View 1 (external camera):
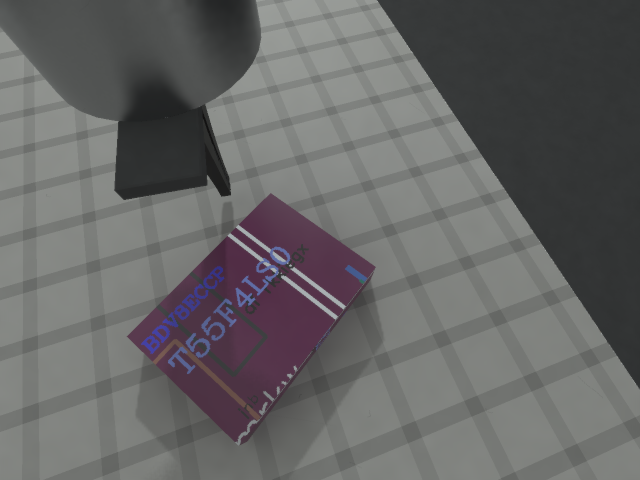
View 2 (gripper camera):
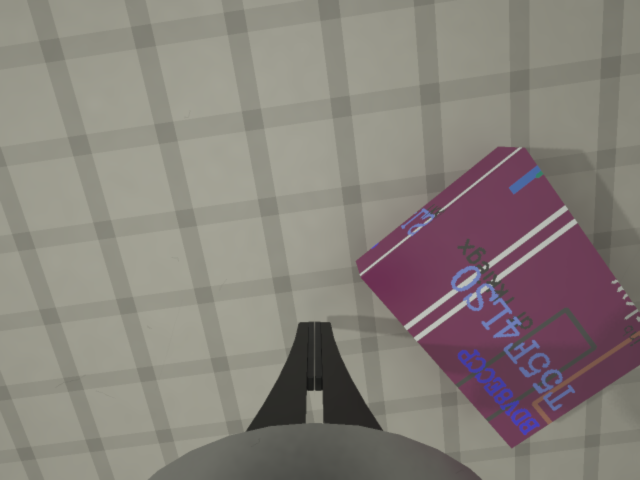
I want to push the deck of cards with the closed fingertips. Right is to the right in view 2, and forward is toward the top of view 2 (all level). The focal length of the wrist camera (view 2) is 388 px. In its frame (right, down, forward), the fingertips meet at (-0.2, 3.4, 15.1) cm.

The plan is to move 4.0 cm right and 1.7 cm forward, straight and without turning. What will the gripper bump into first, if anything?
The deck of cards

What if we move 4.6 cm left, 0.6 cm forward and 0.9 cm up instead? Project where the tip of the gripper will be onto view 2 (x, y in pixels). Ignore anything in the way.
(186, 324)

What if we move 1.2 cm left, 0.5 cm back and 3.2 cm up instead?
(277, 389)
